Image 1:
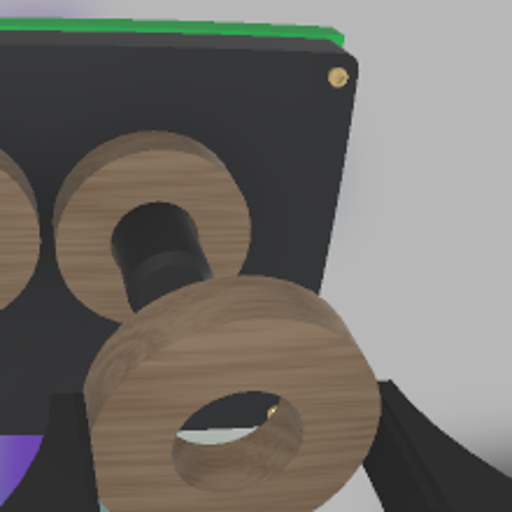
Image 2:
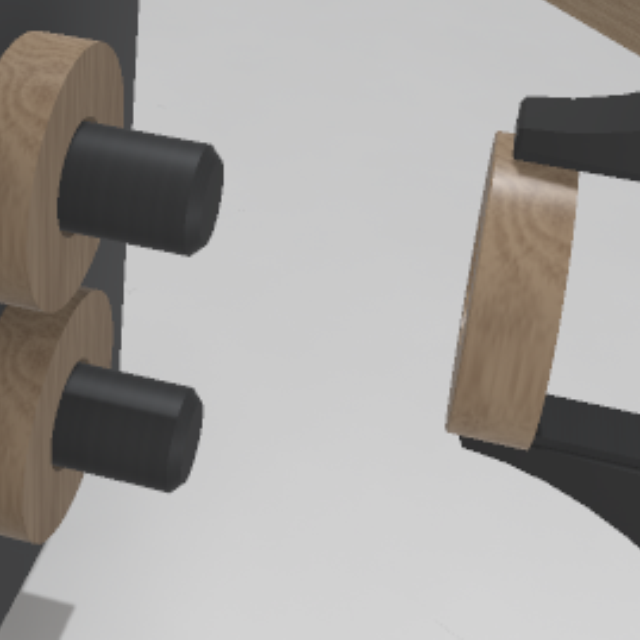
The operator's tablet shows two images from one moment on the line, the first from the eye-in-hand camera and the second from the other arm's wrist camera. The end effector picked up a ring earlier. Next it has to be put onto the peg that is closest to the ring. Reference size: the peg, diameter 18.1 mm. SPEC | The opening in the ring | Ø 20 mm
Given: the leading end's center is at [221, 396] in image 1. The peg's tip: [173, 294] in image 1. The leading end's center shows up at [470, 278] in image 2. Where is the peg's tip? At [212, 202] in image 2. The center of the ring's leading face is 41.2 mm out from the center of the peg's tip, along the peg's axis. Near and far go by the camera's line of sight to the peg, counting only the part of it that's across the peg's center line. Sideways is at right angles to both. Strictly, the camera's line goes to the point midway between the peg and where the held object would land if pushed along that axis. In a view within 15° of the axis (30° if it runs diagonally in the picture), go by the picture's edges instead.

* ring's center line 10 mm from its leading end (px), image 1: [236, 438]
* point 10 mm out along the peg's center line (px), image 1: [182, 322]
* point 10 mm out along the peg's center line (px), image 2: [274, 214]
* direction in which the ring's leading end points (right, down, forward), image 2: [-0.97, -0.17, 0.20]
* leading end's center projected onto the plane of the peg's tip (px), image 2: [201, 225]
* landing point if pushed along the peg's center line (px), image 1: [174, 265]
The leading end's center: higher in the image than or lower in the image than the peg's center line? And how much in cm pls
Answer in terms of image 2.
lower, 0.38 cm
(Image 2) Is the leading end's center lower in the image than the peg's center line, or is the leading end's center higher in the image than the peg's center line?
lower
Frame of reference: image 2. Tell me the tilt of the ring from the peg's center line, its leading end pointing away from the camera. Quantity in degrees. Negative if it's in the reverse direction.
0
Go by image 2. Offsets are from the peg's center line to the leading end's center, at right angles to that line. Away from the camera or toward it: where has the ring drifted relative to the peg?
Toward it
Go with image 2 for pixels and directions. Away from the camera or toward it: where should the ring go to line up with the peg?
Away from it
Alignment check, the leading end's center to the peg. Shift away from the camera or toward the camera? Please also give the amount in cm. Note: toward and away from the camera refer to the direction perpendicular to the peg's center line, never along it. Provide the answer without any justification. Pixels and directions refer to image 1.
away, 0.64 cm
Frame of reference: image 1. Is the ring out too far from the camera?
No
